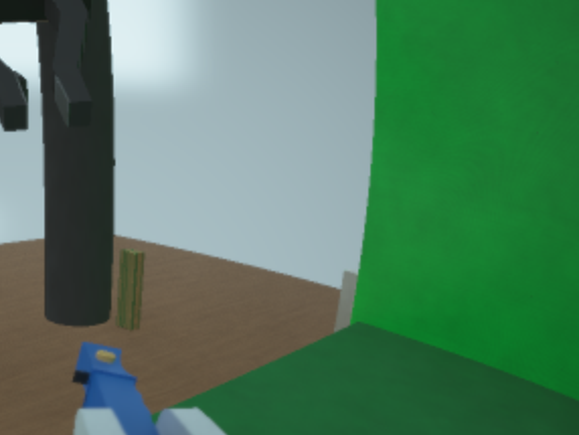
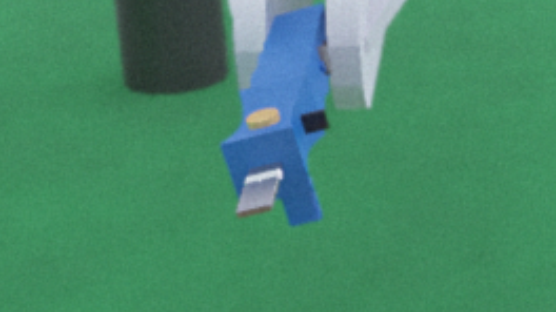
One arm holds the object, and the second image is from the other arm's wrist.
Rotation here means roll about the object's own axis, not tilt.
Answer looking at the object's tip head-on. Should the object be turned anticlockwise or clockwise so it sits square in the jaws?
clockwise
